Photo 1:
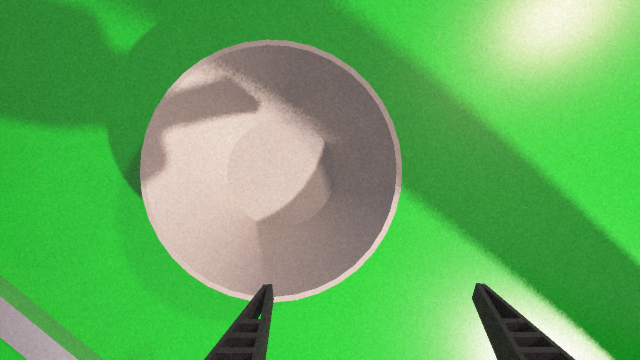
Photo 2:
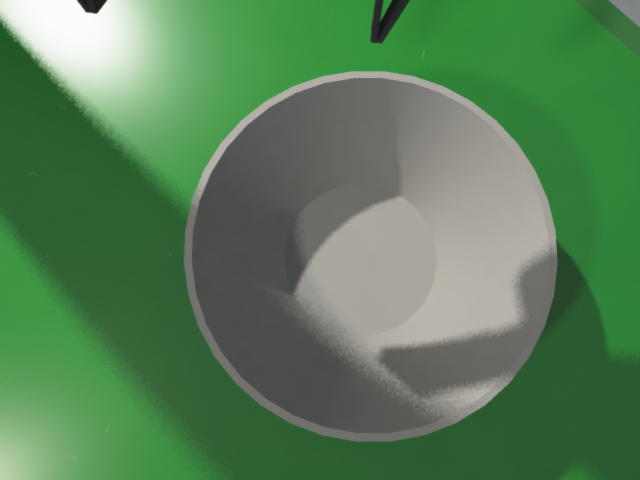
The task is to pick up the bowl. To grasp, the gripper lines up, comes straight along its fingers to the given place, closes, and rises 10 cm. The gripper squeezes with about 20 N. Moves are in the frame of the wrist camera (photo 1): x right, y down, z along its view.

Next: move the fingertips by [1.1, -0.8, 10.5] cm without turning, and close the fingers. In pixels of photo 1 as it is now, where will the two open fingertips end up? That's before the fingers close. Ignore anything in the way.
[309, 232] and [423, 231]

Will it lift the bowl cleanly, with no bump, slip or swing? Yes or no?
No
